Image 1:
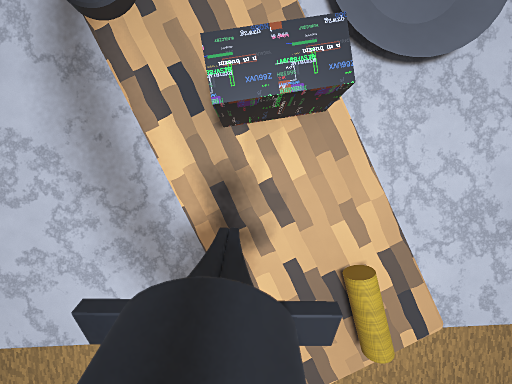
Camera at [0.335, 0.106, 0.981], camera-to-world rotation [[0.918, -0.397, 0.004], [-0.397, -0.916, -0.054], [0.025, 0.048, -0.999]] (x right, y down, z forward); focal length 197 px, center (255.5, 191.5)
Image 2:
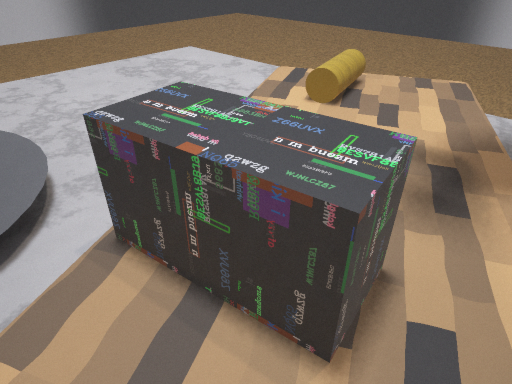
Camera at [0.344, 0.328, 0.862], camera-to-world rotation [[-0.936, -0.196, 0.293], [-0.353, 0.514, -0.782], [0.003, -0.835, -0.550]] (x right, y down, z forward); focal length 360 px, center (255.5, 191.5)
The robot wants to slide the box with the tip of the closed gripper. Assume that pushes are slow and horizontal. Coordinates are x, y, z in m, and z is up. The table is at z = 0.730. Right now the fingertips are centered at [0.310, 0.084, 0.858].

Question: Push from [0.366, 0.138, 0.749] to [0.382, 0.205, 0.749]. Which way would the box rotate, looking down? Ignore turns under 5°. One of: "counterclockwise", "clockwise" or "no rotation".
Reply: clockwise
